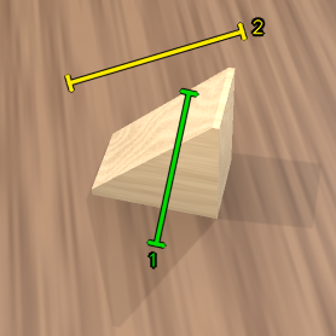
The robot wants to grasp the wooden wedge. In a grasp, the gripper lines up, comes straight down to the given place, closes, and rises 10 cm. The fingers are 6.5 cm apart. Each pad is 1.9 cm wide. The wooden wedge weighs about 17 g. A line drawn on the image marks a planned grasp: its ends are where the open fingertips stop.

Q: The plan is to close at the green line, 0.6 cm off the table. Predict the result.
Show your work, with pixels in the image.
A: Open fingertips: (156, 243) and (189, 92)
Way in: clear.
The fingers overlap it by 3.4 cm from their tips.
Width at the pads: 2.5 cm
Once gripped, the pads press on it head-on.
Weight: about 17 g
Center of mass: (179, 151), 0.2 cm horizontally from the middle of where it's gripped
The pads can hold that.
Answer: It's held firmly, and lifts cleanly.
